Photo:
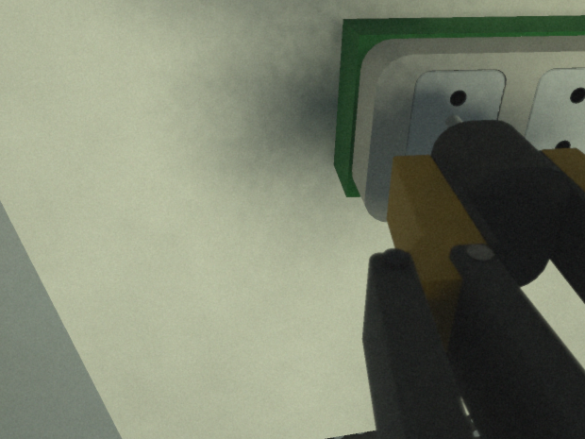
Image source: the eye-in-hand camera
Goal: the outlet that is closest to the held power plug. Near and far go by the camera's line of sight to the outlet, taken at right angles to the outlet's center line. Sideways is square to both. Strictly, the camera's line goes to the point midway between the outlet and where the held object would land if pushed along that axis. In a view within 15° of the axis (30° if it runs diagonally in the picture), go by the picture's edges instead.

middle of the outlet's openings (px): [453, 125]
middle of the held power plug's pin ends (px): [447, 149]
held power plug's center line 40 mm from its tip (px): [501, 223]
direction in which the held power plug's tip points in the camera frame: [-0.03, -0.53, 0.85]
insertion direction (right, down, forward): [-0.06, -0.48, 0.87]
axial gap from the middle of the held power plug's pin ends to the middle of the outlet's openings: 17 mm
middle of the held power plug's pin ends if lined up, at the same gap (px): [474, 145]
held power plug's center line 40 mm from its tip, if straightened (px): [508, 217]
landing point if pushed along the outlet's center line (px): [428, 128]

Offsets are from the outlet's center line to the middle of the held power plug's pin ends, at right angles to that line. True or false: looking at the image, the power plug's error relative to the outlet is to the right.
False

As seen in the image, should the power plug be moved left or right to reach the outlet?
Right

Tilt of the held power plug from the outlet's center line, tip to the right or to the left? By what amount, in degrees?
right, 3 deg

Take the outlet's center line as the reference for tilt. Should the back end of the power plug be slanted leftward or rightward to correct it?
It should be slanted rightward.

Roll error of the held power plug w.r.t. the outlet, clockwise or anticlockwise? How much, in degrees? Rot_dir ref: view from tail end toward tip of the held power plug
anticlockwise, 2 deg

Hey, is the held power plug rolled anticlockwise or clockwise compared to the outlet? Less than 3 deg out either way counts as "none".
none

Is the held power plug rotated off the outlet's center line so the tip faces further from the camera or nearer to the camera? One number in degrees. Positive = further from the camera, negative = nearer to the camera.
-1
